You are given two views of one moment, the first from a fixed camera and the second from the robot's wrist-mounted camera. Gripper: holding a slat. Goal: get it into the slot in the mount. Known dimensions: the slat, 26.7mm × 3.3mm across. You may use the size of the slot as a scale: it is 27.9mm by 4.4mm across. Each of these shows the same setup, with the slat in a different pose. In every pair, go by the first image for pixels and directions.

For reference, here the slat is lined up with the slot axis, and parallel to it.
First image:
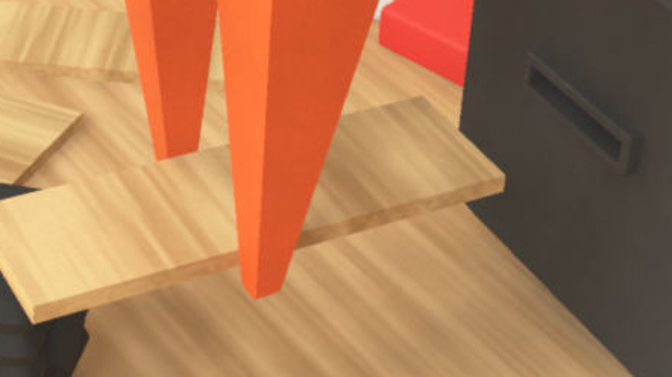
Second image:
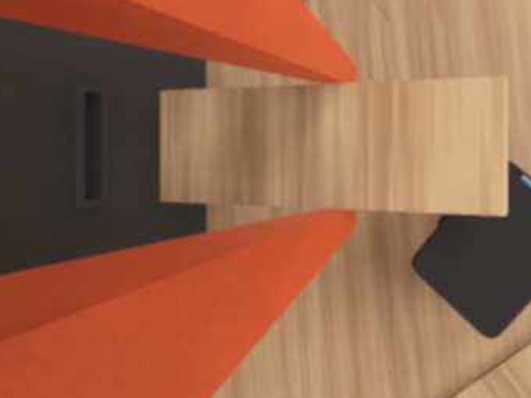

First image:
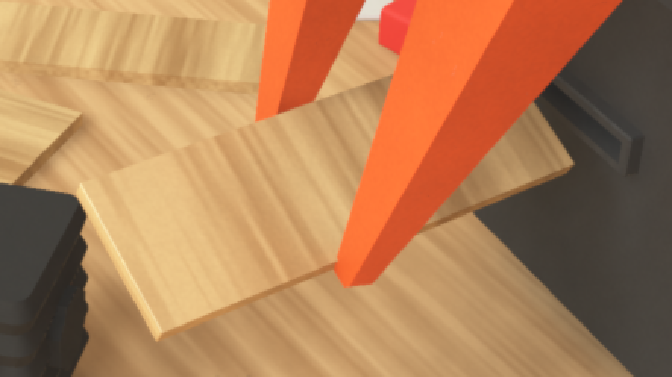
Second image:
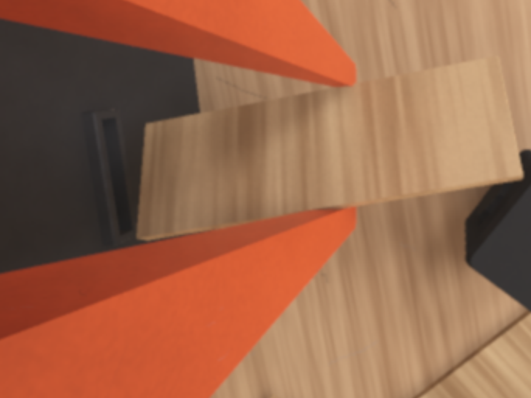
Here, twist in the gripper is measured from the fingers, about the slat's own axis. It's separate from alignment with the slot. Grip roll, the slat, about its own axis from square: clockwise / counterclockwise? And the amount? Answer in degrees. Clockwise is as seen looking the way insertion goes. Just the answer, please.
19° clockwise
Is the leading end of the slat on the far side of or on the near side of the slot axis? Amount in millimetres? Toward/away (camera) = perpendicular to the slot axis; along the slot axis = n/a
2.2 mm to the near side
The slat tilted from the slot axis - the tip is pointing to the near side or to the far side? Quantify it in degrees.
6° to the far side
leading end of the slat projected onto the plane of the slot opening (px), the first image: (575, 93)

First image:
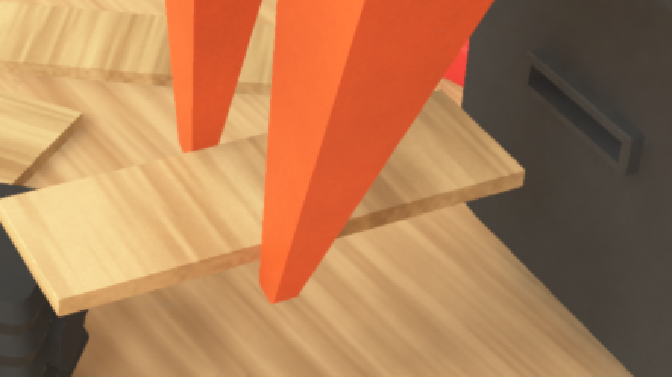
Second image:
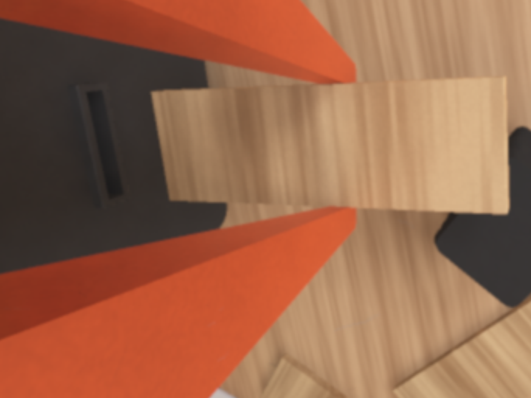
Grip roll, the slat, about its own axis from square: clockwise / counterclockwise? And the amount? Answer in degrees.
12° counterclockwise
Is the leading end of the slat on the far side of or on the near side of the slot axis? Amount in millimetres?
0.1 mm to the far side
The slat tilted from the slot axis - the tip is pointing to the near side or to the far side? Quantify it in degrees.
0°
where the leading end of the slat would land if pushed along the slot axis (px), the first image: (572, 111)

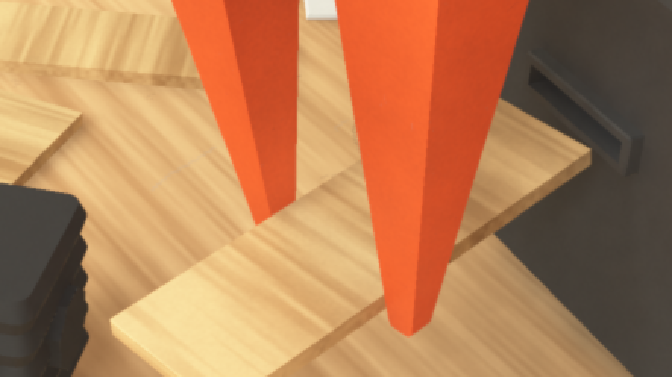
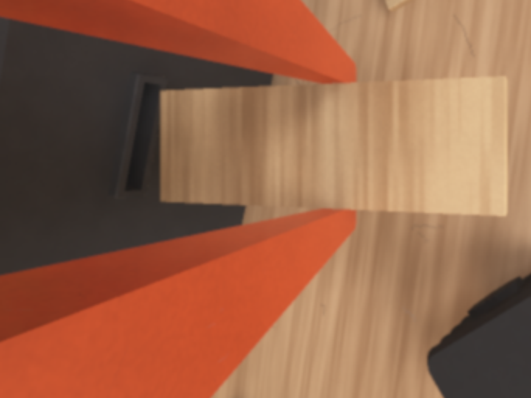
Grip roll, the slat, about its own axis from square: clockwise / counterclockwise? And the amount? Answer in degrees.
0°
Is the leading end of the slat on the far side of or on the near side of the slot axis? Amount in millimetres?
0.0 mm
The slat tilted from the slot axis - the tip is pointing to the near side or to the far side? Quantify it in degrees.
6° to the far side
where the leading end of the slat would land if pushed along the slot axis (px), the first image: (573, 112)
